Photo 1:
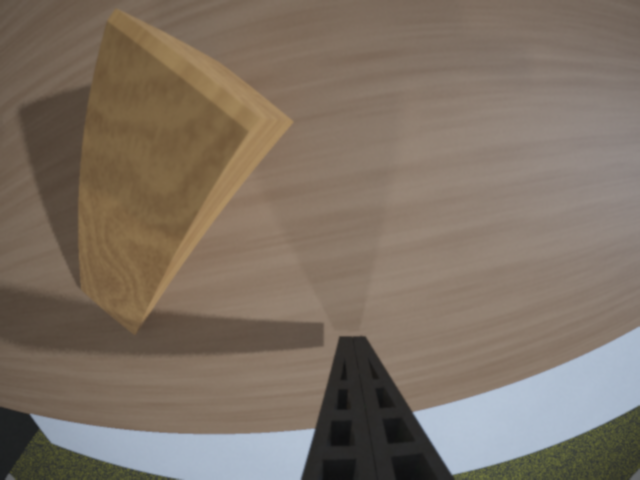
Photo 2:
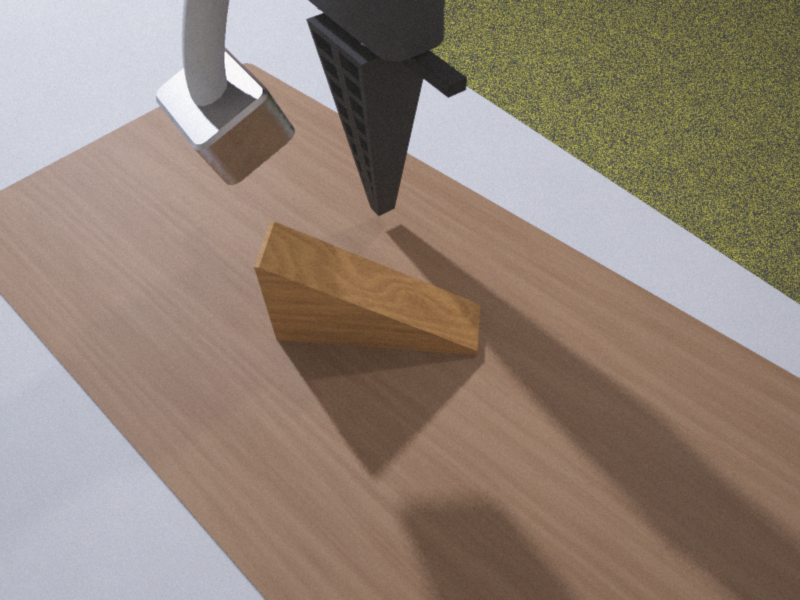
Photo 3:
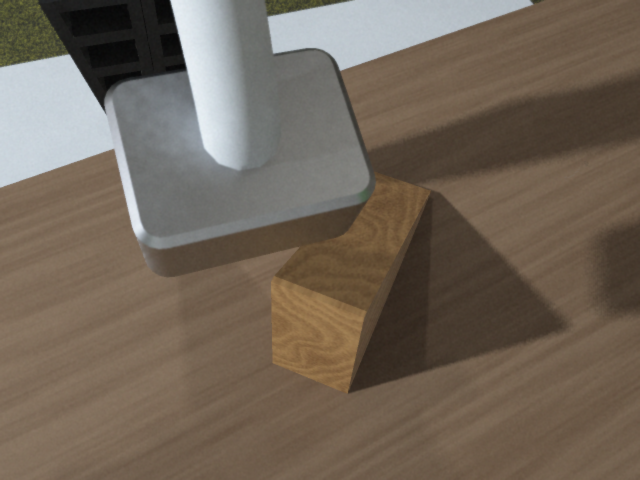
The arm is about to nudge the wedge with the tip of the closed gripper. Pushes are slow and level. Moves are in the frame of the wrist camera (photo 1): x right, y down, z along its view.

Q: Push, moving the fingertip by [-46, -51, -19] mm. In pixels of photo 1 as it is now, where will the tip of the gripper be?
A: [178, 167]

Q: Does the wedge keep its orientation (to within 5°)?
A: No.

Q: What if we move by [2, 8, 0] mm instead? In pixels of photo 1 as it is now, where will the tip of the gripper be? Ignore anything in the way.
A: [358, 373]

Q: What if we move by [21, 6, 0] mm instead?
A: [416, 364]

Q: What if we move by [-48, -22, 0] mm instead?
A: [195, 274]

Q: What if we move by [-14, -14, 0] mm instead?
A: [305, 302]
